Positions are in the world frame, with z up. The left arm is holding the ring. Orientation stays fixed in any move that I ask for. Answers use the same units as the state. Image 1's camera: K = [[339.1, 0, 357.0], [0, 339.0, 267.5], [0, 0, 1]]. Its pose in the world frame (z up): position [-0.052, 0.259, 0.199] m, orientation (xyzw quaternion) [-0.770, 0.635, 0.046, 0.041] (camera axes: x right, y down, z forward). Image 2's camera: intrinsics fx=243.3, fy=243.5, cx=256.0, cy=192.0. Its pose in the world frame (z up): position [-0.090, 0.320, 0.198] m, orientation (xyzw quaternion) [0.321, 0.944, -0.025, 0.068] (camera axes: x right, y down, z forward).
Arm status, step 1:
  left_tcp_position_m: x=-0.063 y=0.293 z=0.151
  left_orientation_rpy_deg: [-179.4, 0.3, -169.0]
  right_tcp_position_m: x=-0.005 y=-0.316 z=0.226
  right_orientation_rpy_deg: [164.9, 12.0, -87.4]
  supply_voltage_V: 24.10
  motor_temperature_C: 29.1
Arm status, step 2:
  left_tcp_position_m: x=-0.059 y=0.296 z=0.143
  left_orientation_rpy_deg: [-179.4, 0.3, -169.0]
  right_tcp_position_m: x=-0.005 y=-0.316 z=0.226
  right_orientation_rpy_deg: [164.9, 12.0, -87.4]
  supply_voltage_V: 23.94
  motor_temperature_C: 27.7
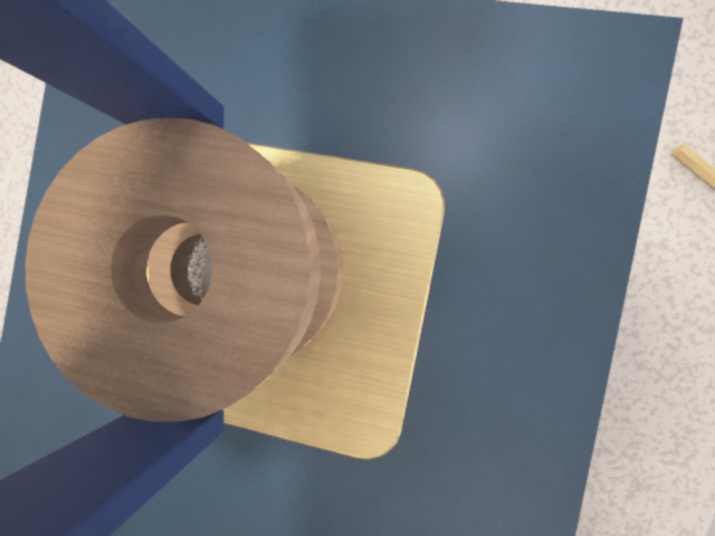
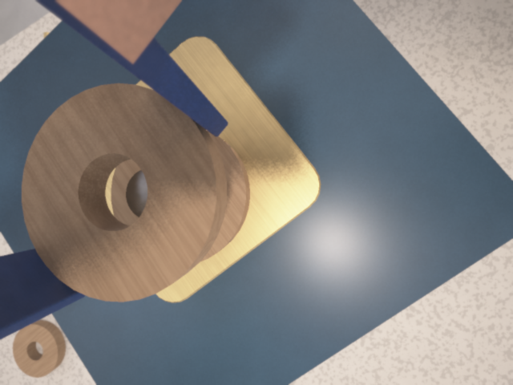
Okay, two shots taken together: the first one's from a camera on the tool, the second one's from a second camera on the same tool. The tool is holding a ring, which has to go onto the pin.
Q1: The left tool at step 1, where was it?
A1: x=-0.063 y=0.293 z=0.151
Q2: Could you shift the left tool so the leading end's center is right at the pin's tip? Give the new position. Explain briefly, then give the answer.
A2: Now at x=-0.059 y=0.296 z=0.143
Move by x=0.000 y=0.001 z=-0.005
x: -0.059 + 0.000 = -0.059
y: 0.296 + 0.001 = 0.297
z: 0.143 - 0.005 = 0.138
=> x=-0.059 y=0.297 z=0.138
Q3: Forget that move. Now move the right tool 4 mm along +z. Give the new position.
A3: x=-0.005 y=-0.316 z=0.230
